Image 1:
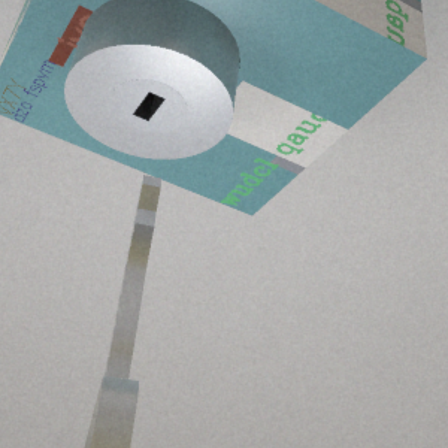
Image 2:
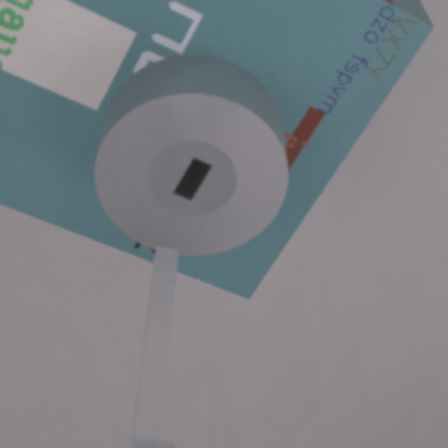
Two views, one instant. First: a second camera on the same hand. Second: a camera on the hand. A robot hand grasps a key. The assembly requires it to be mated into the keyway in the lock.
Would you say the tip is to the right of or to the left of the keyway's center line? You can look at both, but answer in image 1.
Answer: Right
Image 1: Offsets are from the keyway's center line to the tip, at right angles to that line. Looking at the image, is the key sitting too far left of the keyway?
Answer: No
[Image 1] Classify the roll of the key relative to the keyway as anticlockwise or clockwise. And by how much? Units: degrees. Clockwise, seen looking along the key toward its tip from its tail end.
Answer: 16 deg anticlockwise
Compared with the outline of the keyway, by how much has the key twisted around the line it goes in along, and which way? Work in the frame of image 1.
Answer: Anticlockwise, 16°.
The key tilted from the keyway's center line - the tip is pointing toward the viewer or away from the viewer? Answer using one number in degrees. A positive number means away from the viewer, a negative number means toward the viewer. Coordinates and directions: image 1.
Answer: 5
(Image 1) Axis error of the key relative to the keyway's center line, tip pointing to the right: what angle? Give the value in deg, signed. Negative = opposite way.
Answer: -1
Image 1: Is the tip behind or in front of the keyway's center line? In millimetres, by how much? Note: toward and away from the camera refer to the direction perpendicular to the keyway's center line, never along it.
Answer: 1.7 mm in front
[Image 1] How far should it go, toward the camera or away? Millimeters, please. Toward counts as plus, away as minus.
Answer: -1.7 mm
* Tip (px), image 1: [151, 180]
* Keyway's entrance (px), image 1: [148, 106]
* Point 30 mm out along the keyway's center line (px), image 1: [109, 280]
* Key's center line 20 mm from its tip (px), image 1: [129, 306]
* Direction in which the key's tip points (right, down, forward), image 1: [0.05, -0.69, 0.73]
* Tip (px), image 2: [165, 253]
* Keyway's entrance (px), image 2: [192, 179]
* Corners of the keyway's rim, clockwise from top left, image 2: [193, 157], [212, 165], [191, 200], [172, 192]
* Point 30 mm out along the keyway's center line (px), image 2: [186, 332]
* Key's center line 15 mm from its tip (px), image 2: [155, 347]
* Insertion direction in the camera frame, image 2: [-0.09, -0.51, 0.85]
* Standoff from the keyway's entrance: 14.8 mm
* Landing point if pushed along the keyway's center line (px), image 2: [170, 186]
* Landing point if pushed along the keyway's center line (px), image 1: [167, 103]
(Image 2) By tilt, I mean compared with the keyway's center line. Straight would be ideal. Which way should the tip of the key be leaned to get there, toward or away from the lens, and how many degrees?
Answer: Away from the lens, 5°
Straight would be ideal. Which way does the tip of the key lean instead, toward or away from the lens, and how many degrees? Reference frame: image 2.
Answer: Toward the lens, 5°
